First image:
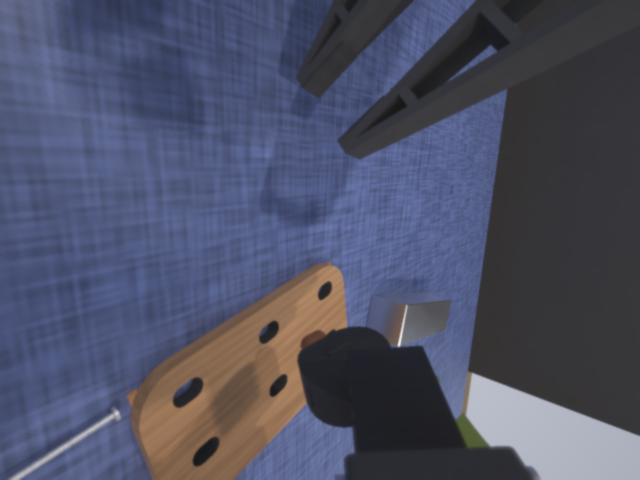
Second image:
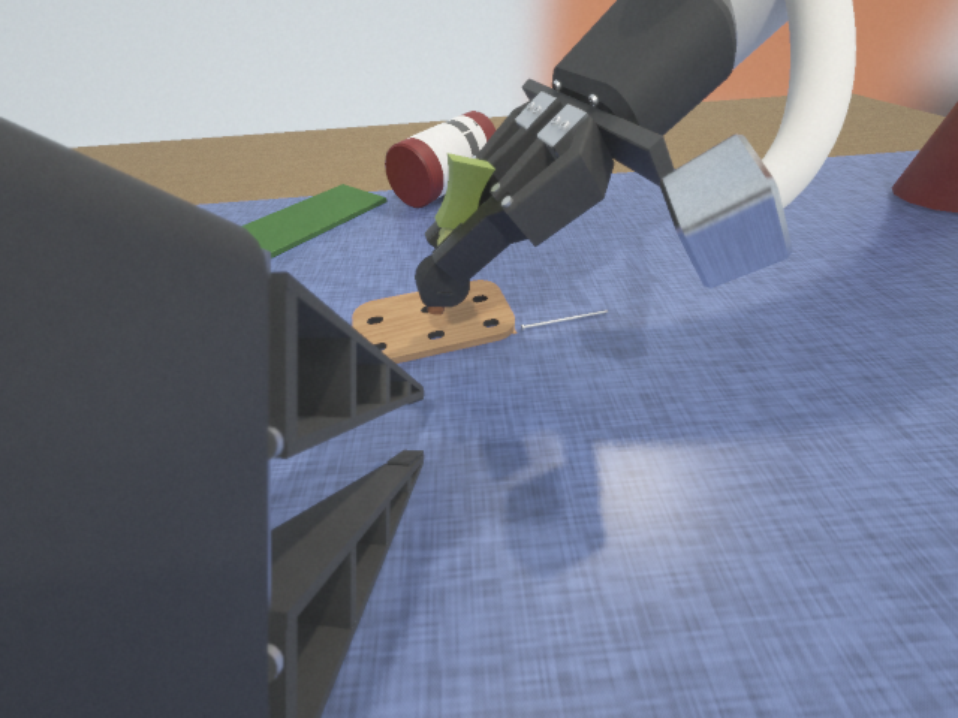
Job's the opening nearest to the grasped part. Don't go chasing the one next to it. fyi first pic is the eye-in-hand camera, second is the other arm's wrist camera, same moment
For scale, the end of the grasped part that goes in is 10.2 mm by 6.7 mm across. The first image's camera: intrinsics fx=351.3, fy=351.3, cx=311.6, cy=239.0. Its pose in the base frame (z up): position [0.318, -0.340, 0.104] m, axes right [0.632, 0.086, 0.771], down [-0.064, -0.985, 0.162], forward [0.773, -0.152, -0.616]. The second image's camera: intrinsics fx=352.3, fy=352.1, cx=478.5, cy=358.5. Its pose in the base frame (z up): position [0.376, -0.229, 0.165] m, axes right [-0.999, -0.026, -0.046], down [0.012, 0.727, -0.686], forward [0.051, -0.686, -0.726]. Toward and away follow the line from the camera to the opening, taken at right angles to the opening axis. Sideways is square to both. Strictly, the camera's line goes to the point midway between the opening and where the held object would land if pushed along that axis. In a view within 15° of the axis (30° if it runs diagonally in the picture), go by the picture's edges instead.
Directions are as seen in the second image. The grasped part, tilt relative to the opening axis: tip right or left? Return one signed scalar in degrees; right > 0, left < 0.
-19
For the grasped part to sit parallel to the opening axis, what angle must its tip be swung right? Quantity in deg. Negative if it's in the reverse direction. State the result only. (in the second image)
19
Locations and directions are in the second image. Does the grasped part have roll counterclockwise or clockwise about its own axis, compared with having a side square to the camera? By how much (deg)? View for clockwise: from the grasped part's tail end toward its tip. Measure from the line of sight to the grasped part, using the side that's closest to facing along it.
Can't tell exactly from this view: somewhere between 8° counterclockwise and 43° counterclockwise. I'd look again from closer, or from another side.
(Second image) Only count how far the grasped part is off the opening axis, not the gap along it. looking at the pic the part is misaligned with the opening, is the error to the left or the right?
to the right
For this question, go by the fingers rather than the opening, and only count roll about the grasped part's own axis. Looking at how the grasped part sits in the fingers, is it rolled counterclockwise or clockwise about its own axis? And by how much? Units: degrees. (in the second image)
counterclockwise, 3°
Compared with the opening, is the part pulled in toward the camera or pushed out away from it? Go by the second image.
Pulled in
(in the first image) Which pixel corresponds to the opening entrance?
[269, 332]
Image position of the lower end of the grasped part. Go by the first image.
[311, 340]
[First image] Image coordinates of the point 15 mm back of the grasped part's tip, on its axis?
[336, 362]
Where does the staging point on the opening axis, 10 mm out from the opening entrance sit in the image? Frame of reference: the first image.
[286, 340]
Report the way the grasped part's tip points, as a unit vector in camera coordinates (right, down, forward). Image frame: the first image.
[-0.53, -0.24, 0.81]
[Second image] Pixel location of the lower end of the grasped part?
[435, 311]
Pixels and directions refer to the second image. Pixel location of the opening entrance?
[436, 334]
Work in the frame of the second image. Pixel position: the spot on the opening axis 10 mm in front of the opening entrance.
[434, 323]
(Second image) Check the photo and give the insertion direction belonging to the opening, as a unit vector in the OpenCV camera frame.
[0.05, 0.69, 0.73]
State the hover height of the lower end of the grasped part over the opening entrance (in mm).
25.4 mm
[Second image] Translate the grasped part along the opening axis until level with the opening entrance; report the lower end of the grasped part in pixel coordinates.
[440, 341]
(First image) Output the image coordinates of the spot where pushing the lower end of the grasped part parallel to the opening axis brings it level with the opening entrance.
[263, 318]
